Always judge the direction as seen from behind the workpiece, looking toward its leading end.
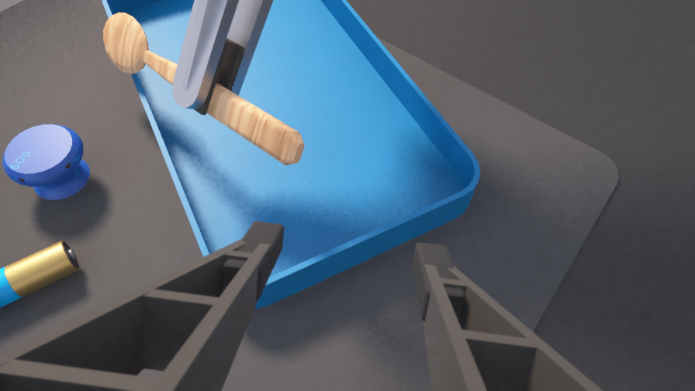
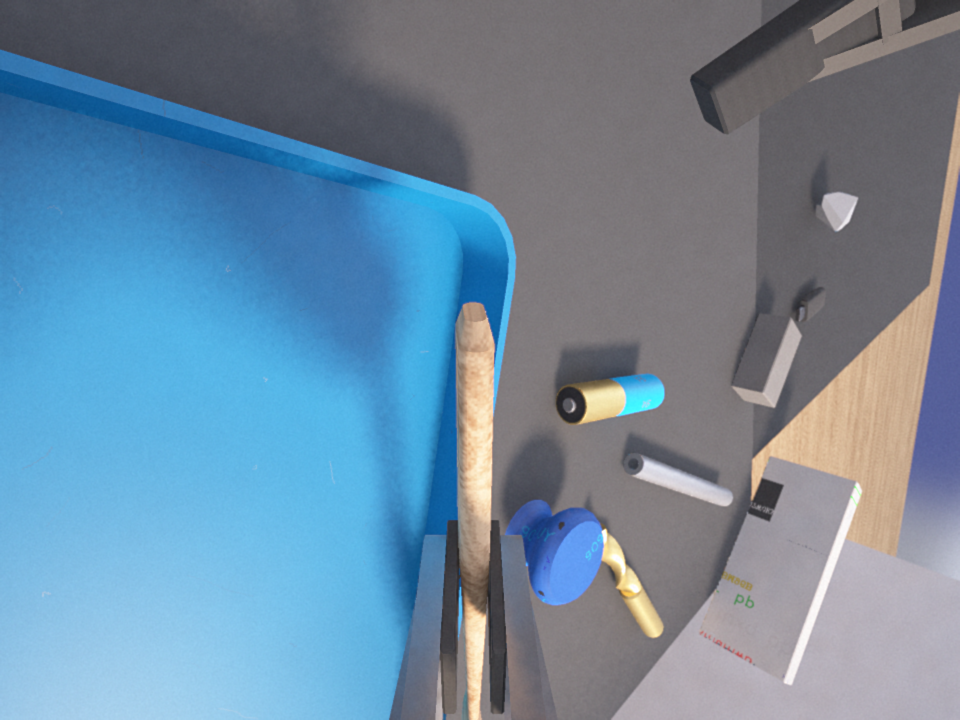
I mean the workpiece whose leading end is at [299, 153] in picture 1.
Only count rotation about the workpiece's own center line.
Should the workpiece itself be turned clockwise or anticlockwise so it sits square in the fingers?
Anticlockwise
